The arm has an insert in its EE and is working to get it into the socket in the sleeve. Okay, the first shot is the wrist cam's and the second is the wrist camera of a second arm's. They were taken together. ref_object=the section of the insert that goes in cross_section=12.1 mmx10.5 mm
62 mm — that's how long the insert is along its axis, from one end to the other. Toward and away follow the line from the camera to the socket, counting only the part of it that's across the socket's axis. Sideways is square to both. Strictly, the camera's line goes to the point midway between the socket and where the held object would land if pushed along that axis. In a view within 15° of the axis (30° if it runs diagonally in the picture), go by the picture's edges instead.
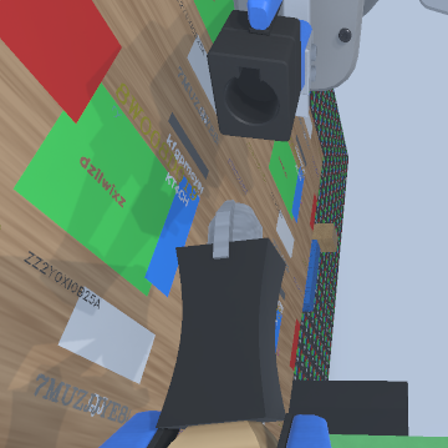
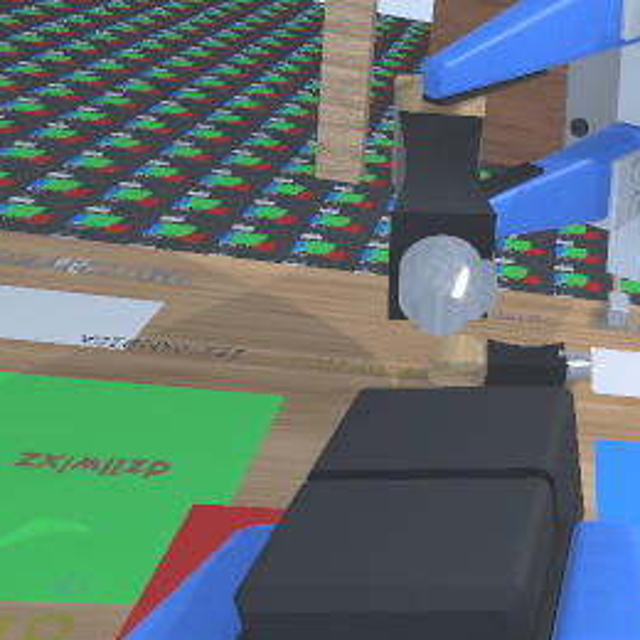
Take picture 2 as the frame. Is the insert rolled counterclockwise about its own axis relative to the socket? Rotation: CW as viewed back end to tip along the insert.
yes
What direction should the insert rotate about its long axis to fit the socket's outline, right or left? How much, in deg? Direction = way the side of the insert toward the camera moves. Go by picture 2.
11.5° left
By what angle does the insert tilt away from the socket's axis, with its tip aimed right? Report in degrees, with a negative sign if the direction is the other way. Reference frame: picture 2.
17.5
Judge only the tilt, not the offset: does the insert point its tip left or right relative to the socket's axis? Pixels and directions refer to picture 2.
right
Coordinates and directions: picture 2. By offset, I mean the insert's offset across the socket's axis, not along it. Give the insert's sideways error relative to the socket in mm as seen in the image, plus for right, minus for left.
-9.6 mm
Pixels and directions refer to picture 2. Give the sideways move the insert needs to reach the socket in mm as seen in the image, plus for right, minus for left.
+9.6 mm
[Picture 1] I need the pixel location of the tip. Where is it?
[236, 210]
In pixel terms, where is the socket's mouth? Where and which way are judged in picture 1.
[251, 101]
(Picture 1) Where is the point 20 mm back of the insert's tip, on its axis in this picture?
[232, 303]
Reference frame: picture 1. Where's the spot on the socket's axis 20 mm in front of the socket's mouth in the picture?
[231, 155]
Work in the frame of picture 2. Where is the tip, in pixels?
[442, 315]
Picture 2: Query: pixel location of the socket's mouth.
[476, 455]
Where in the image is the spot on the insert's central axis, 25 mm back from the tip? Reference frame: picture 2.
[440, 212]
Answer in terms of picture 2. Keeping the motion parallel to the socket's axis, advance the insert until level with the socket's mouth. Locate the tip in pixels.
[368, 450]
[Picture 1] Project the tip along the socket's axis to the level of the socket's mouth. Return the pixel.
[258, 140]
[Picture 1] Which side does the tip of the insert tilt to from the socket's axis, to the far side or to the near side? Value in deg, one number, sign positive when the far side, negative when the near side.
-12.7
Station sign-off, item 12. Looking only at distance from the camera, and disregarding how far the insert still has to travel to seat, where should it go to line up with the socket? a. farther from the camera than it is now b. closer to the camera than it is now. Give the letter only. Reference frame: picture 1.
b
